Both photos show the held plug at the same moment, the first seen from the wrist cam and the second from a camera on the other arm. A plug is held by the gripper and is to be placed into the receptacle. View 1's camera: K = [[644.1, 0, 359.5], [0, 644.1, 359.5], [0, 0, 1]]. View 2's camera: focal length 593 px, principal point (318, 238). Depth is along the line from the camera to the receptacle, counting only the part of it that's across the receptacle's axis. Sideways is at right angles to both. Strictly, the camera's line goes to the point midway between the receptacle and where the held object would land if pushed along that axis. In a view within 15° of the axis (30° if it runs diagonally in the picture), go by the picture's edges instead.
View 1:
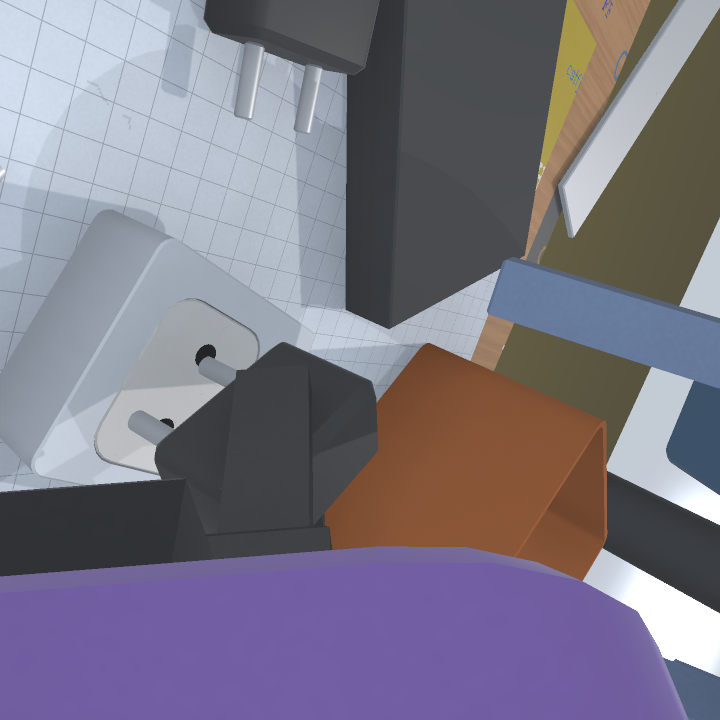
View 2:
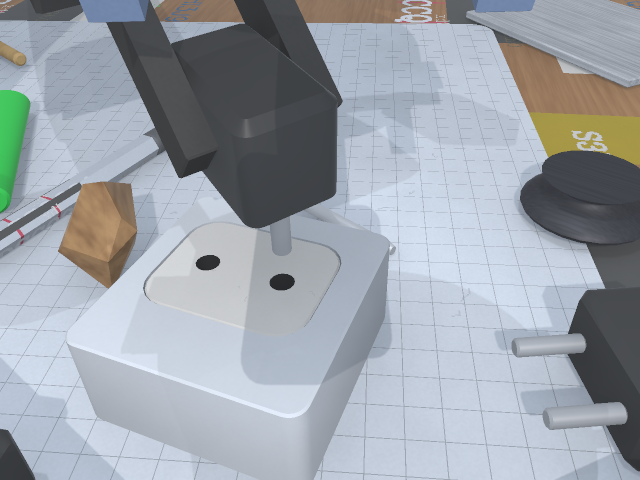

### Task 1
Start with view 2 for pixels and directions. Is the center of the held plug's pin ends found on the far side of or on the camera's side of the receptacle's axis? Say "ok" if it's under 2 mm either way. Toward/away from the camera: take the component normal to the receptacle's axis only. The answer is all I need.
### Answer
Far side

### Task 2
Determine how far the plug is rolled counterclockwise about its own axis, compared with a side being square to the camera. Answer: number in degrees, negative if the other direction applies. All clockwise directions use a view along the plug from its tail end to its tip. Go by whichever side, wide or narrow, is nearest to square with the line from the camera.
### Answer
24

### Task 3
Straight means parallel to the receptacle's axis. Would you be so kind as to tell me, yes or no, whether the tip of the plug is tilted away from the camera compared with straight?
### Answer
Yes

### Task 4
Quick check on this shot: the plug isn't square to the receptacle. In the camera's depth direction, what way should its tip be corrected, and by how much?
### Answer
Toward the camera, 8°

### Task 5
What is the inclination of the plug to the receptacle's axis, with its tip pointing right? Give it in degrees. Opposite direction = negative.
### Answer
1

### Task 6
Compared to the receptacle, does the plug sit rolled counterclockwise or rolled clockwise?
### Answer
Clockwise

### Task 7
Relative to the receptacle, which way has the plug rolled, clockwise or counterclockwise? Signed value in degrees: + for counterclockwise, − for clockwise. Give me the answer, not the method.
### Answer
-36
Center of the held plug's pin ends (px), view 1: (171, 391)
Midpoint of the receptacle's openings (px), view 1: (184, 392)
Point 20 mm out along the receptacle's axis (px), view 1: (240, 431)
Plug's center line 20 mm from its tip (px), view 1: (242, 430)
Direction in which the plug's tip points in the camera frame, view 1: [-0.82, -0.36, 0.46]
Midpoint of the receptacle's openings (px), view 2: (244, 272)
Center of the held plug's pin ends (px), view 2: (261, 225)
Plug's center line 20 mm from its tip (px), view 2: (253, 156)
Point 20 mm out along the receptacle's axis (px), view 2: (234, 198)
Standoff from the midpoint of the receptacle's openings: 7 mm
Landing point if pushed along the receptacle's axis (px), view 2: (263, 247)
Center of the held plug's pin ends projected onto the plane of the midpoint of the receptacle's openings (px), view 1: (153, 378)

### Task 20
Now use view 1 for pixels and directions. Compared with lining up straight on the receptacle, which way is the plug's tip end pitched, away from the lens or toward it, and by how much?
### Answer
Toward the lens, 6°

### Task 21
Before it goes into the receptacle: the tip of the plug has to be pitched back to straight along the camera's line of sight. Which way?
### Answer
Away from the lens
